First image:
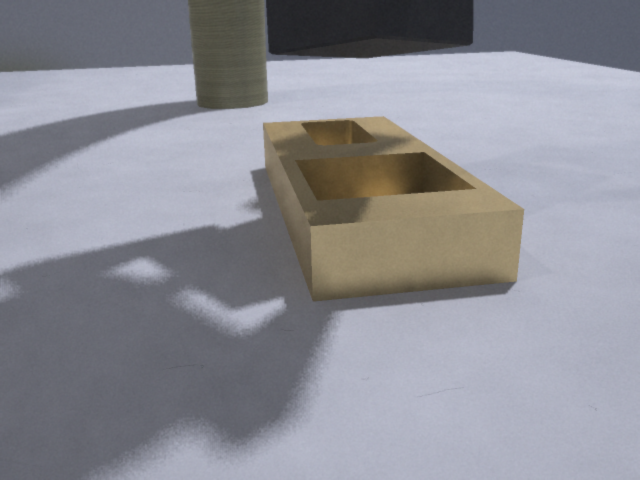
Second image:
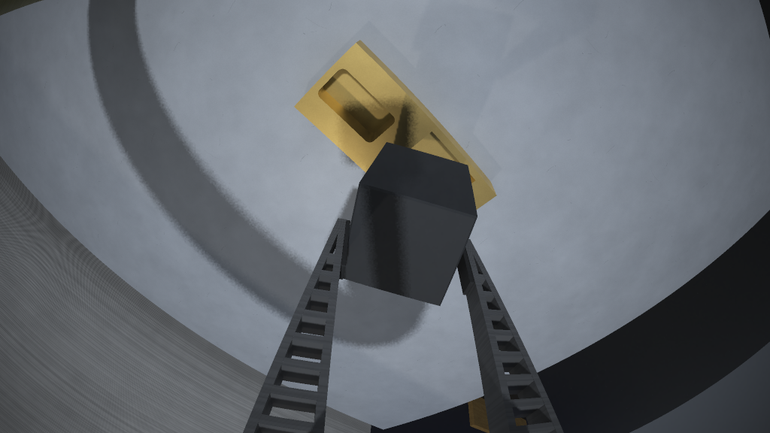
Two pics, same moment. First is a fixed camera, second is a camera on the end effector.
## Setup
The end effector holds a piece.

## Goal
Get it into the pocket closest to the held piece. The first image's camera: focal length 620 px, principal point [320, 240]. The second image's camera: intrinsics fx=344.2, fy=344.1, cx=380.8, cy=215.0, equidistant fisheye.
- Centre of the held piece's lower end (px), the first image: [370, 50]
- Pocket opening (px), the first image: [377, 173]
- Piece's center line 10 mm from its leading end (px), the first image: [369, 23]
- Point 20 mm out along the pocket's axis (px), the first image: [378, 121]
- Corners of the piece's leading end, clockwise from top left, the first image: [272, 54], [376, 38], [469, 45], [365, 58]
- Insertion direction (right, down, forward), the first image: [0.02, 0.93, 0.37]
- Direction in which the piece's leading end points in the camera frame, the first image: [0.04, 0.98, 0.20]
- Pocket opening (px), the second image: [427, 177]
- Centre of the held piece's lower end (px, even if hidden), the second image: [416, 190]
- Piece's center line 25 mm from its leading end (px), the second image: [413, 205]
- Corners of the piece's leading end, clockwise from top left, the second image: [387, 143], [466, 165], [442, 233], [371, 213]
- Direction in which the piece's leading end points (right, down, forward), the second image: [0.17, -0.43, 0.88]
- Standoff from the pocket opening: 44.6 mm
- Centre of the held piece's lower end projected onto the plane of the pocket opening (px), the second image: [415, 162]
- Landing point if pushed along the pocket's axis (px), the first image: [369, 162]
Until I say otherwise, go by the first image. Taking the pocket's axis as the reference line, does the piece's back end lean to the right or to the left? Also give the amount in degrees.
2.0 degrees left
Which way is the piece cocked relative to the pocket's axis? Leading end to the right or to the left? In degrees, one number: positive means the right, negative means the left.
2.0
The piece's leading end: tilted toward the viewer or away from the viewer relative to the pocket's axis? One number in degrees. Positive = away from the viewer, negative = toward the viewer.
-10.0
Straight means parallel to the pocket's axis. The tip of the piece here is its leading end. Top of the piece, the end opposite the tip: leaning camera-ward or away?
Away
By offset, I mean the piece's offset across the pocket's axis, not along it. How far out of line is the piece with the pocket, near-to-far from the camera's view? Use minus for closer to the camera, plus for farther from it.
+16.7 mm
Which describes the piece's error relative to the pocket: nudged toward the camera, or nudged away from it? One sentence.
It's nudged away from the camera.
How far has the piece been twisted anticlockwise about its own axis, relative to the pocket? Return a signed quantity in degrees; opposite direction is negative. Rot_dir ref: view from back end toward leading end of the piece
34.1
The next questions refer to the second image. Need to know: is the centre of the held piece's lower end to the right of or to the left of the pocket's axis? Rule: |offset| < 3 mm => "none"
Left
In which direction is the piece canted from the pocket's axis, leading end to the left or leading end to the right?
Right
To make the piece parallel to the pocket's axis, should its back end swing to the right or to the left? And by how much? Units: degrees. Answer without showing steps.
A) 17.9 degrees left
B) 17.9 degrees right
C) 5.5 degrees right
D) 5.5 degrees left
C
